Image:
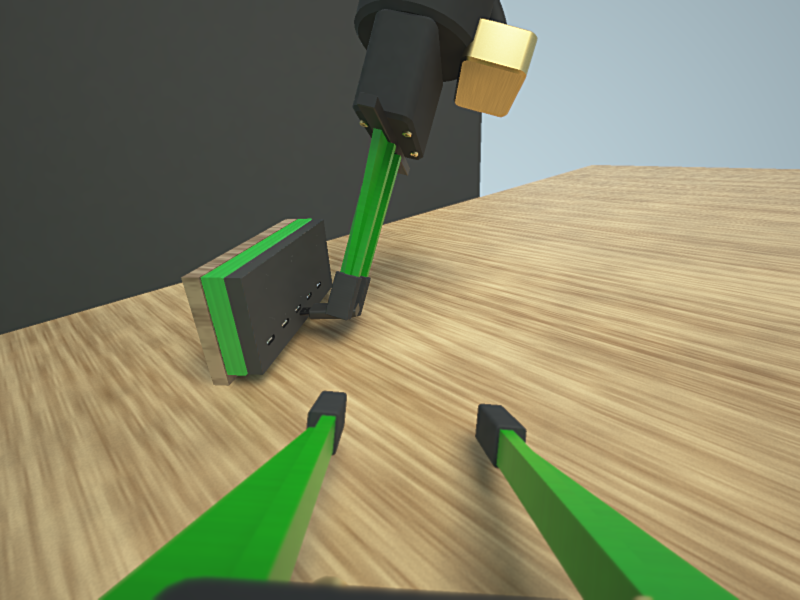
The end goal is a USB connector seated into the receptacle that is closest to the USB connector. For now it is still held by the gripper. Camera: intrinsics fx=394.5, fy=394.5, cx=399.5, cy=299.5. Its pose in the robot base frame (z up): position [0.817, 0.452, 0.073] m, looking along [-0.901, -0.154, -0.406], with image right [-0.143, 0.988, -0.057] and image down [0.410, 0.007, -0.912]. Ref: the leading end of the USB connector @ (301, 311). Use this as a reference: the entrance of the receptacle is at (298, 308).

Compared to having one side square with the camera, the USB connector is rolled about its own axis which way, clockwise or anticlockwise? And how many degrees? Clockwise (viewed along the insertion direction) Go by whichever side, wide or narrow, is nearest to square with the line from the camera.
Hard to tell from this view: somewhere between 8° anticlockwise and 43° anticlockwise. I'd look again from closer, or from another side.

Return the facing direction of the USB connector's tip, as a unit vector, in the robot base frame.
[0.04, -1.00, -0.02]

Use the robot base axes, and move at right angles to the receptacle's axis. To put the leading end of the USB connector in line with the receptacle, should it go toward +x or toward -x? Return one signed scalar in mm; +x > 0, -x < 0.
3

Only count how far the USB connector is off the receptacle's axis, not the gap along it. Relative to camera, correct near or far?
Near

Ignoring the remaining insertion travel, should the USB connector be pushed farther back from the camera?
No.

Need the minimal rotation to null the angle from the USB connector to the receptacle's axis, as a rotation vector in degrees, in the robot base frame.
[-1, 0, -2]

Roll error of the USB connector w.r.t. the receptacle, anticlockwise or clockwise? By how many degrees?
Hard to tell from this view: probably between 13° clockwise and 22° anticlockwise. I'd look again from closer, or from another side.

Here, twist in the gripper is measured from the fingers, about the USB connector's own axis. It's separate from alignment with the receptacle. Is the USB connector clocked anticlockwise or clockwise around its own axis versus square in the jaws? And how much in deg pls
Unclear from this view: probably between 10° clockwise and 26° anticlockwise. I'd look again from closer, or from another side.

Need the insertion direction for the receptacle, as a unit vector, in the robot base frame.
[0.00, -1.00, 0.00]

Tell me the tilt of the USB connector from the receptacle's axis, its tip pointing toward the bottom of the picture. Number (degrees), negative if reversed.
2

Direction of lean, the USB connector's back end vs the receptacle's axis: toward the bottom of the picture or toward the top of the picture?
up

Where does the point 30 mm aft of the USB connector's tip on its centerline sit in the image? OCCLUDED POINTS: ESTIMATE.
(348, 310)

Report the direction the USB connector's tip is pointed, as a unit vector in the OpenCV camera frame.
[-0.99, 0.03, 0.13]

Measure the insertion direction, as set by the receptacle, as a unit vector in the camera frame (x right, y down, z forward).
[-0.99, -0.01, 0.15]

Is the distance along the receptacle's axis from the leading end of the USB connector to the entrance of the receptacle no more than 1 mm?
yes

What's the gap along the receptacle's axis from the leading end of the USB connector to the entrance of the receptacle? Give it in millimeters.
0 mm

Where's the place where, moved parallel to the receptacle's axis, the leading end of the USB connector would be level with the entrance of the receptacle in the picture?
(301, 311)

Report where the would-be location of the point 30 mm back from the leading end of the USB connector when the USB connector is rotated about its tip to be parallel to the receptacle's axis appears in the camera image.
(348, 312)
